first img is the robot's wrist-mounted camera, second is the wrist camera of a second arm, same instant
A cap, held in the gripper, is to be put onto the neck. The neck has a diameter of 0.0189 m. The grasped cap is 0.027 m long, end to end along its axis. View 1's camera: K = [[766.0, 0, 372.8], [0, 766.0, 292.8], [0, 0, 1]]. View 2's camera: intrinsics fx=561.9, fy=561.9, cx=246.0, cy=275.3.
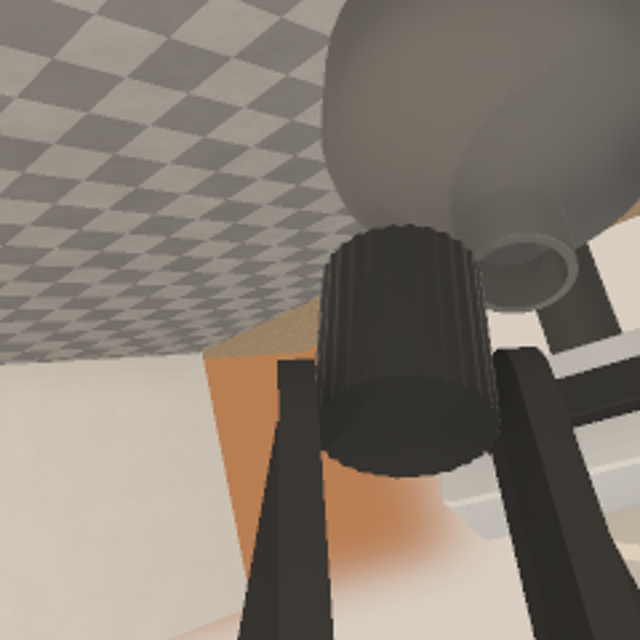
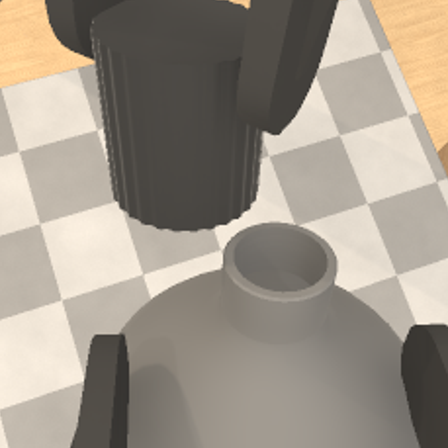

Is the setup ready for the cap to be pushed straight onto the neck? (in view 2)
Not yet. Shift the cap 16.4 mm to the right and 11.3 mm nearer to the camera. Then slide it straight on.
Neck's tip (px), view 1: (519,277)
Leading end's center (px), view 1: (401,283)
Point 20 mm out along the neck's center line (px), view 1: (537,376)
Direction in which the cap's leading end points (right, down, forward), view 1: [0.00, -0.74, 0.68]
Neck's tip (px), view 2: (280,257)
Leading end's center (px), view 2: (185,184)
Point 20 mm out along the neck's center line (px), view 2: (295,152)
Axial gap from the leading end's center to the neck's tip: 5.3 mm
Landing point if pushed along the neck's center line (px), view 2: (186,209)
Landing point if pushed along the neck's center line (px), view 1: (400,259)
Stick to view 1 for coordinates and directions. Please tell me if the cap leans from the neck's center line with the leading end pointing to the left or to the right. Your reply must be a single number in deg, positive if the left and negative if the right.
0
